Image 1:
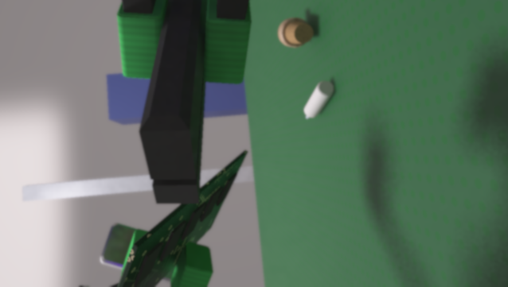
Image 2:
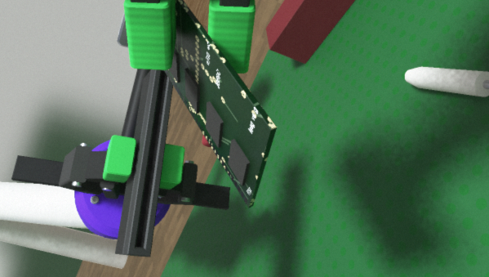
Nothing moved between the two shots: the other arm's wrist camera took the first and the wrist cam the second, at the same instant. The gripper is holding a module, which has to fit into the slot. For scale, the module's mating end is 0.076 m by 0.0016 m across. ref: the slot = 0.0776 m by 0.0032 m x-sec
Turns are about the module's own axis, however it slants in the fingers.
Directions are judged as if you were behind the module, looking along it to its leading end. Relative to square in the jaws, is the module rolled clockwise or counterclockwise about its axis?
Counterclockwise
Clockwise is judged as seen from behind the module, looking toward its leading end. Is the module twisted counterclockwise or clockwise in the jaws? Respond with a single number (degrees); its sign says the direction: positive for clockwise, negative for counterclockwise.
-31
